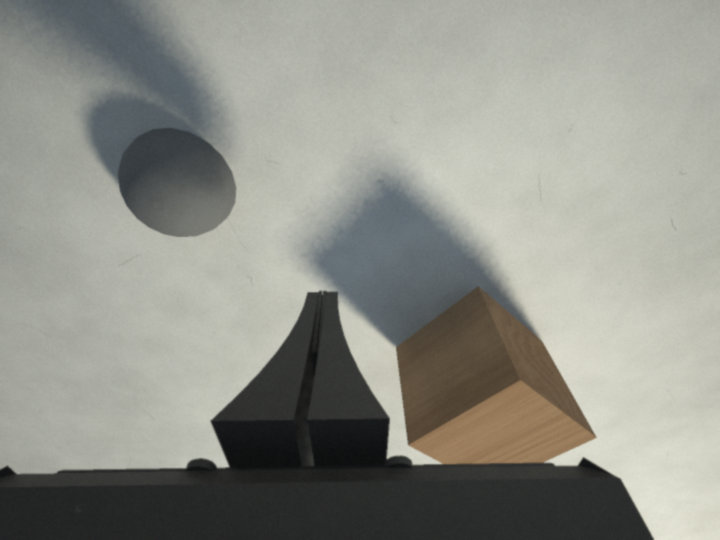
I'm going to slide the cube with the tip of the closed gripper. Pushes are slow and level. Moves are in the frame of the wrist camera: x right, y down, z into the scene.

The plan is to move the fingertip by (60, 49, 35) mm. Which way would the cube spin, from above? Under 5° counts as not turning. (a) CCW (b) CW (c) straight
a
